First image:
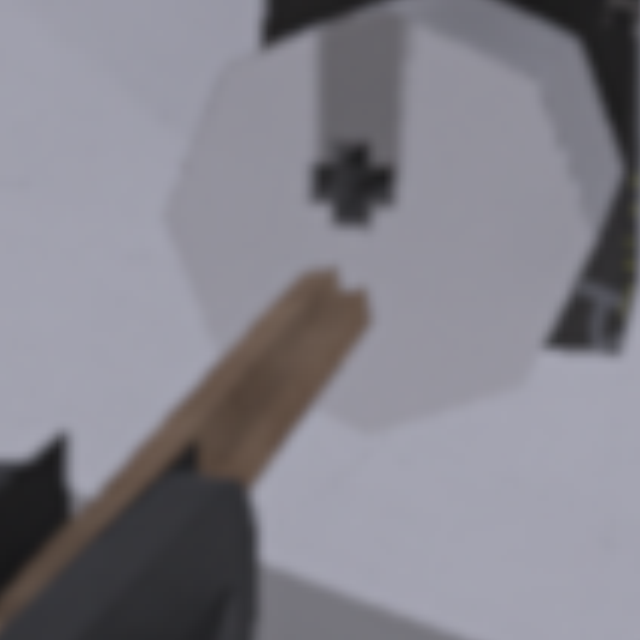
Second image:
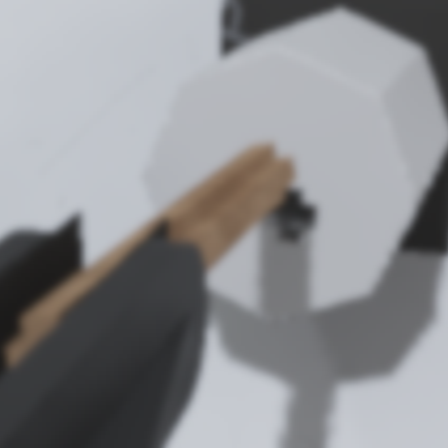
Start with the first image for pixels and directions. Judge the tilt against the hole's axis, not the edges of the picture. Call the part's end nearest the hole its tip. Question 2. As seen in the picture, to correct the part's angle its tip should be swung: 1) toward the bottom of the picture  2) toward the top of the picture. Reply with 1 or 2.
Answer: 1
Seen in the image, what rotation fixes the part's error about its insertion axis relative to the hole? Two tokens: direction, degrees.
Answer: clockwise 12
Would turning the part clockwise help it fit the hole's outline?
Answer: Yes.
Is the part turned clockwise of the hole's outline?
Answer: No.
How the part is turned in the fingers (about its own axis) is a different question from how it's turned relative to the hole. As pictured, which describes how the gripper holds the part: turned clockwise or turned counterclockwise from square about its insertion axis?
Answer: It's held turned counterclockwise from square.
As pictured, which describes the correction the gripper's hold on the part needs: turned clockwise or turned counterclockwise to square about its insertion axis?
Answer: It needs to be turned clockwise.
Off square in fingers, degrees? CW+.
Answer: -12°
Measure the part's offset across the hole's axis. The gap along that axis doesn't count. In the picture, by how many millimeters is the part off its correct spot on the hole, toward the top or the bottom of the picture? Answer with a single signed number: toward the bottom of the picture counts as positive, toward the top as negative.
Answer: +11.1 mm
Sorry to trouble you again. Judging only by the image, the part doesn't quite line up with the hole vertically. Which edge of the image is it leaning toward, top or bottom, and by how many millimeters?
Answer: Bottom, 11.1 mm
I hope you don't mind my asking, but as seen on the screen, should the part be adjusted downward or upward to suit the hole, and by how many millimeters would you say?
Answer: Upward, 11.1 mm
